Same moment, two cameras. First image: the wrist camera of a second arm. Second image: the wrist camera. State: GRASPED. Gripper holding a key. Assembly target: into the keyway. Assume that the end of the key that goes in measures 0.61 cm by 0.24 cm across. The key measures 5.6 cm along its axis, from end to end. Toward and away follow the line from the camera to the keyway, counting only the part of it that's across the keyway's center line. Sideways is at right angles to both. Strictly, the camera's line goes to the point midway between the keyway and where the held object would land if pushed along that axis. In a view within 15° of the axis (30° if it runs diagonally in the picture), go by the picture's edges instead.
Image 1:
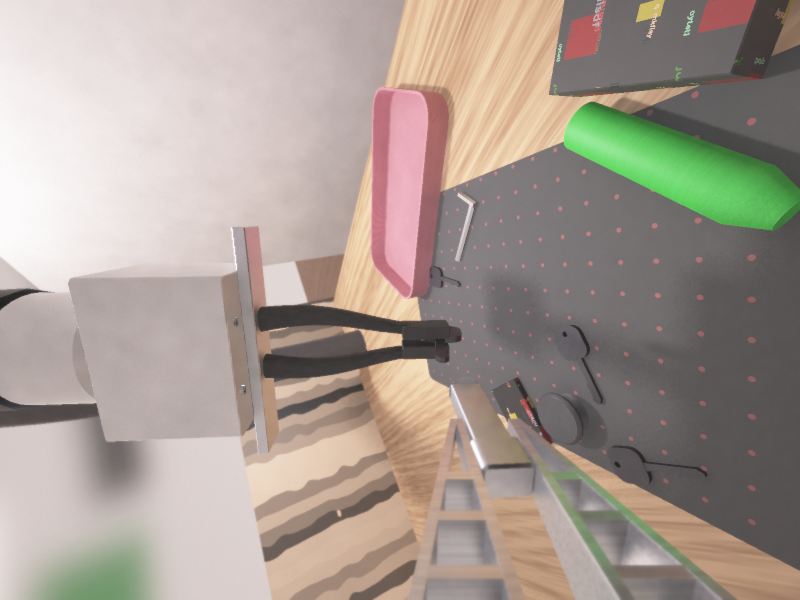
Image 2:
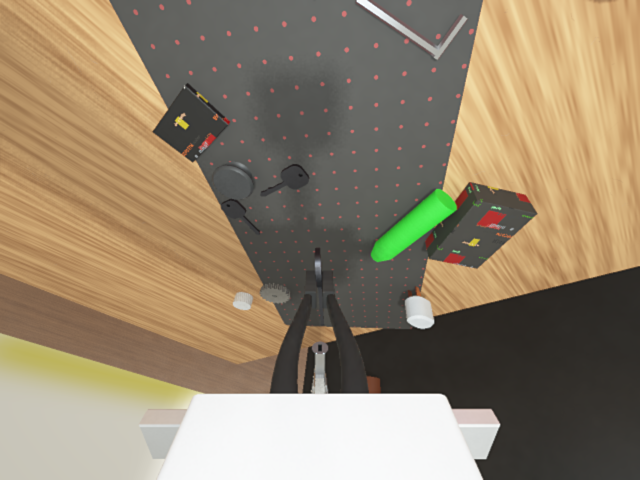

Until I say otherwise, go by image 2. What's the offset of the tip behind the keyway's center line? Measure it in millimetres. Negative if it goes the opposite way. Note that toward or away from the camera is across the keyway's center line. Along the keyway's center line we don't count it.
-4.0
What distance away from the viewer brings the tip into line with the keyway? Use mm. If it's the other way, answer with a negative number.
4.0
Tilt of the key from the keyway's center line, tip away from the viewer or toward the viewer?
toward
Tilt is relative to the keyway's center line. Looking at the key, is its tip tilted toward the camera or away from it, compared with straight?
toward
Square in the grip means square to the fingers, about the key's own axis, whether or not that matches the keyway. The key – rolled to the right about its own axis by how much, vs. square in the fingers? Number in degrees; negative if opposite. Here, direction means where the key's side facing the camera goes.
-0.3
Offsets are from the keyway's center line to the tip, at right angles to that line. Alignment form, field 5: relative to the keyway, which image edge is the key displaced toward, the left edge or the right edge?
Right edge
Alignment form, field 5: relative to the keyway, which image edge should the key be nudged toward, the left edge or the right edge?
Left edge
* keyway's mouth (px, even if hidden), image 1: x=464, y=391
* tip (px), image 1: x=442, y=360
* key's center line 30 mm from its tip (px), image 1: x=440, y=340
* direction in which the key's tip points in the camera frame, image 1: [-0.08, 0.18, -0.98]
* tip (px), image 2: x=322, y=325
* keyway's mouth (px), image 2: x=320, y=347
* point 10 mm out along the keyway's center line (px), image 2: x=320, y=337
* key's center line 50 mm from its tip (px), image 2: x=318, y=258
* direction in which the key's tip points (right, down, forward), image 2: [0.06, 0.96, 0.26]
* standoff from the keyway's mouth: 24.8 mm
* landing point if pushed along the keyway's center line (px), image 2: x=322, y=351
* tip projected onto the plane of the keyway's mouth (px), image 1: x=454, y=387
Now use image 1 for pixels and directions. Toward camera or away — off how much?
3.2 mm toward the camera.
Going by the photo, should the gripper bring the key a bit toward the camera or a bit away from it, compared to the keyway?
A bit away from the camera, 3.2 mm.
